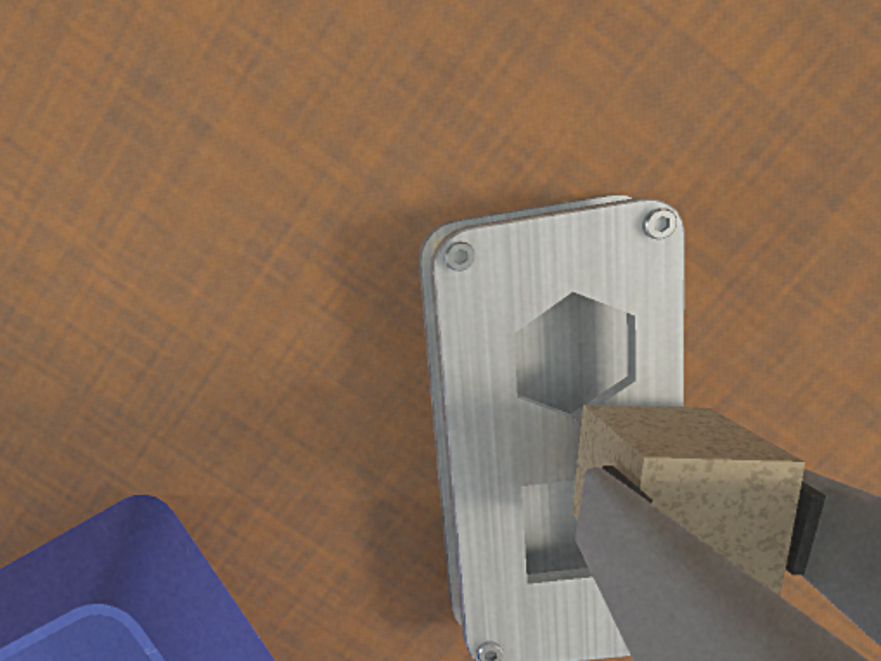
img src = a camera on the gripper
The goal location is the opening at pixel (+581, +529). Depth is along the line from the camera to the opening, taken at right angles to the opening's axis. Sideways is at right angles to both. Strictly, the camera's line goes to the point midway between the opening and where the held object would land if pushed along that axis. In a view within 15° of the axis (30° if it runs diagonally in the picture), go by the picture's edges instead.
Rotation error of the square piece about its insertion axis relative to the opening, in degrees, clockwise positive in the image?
+8
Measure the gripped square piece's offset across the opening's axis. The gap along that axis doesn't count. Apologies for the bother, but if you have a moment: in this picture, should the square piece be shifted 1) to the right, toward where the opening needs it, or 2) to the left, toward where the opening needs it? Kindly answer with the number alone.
2
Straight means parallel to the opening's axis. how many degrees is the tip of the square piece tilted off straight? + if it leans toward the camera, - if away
-6°
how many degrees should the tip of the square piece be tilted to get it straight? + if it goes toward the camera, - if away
+6°
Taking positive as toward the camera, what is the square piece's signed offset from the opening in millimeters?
+6.5 mm
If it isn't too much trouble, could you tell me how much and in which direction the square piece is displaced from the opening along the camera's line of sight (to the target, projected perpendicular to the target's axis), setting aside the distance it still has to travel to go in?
6.5 mm toward the camera
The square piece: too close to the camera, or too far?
Too close
